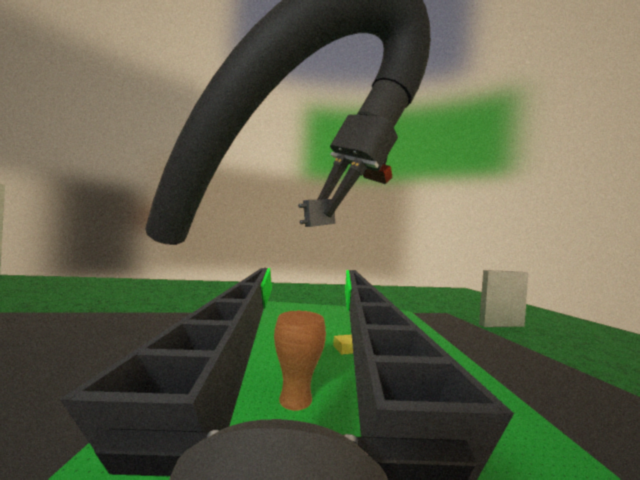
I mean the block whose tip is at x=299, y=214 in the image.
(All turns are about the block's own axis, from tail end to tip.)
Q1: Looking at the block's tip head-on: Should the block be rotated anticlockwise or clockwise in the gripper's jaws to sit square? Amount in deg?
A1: Clockwise, 20°
